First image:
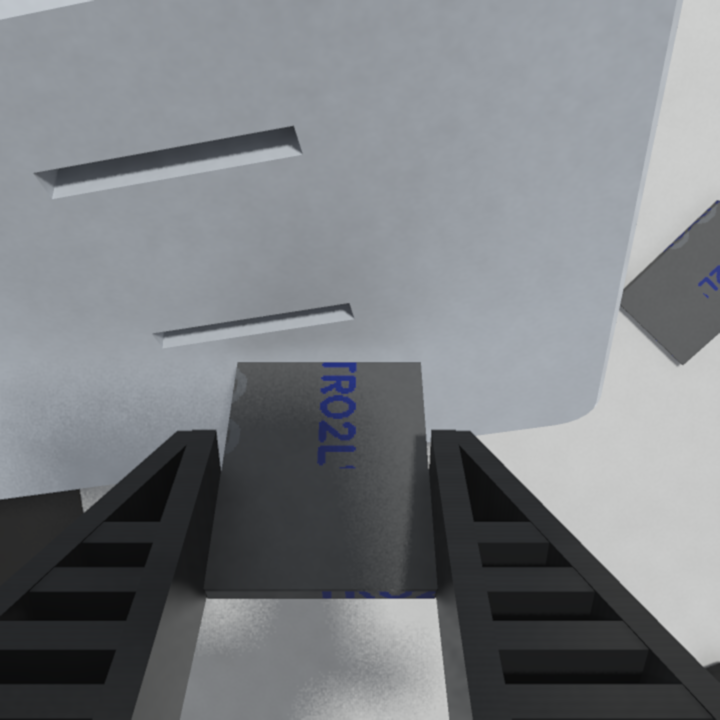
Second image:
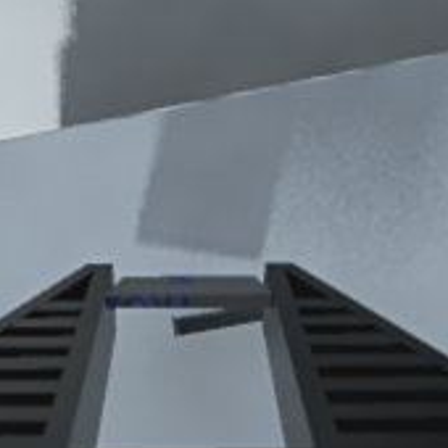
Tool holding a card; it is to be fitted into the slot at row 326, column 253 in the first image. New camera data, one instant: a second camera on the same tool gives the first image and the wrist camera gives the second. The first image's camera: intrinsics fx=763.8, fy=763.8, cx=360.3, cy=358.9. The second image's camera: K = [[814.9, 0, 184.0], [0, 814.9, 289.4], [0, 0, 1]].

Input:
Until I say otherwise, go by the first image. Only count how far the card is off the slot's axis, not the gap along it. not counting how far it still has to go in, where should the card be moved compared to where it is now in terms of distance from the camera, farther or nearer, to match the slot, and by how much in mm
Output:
nearer, 5 mm
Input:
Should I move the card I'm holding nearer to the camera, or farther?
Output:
I should move it nearer.
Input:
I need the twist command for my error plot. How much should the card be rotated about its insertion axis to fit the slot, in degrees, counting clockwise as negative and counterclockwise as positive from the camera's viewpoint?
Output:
10°
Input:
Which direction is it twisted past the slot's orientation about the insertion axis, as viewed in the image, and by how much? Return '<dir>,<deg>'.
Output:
clockwise,10
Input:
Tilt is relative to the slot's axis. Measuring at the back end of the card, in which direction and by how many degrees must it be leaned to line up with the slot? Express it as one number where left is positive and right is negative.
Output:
-4°
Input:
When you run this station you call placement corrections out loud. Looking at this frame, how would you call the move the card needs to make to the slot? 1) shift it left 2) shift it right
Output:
1
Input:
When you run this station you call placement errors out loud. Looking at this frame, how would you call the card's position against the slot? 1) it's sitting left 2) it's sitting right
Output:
2
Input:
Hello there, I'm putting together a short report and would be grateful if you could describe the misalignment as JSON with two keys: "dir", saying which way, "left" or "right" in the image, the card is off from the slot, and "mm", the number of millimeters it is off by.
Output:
{"dir": "right", "mm": 10}
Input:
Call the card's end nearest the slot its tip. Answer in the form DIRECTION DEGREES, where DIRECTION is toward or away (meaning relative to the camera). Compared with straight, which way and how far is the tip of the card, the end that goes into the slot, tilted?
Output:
away 11
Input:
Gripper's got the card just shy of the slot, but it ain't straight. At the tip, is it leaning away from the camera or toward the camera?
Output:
Away
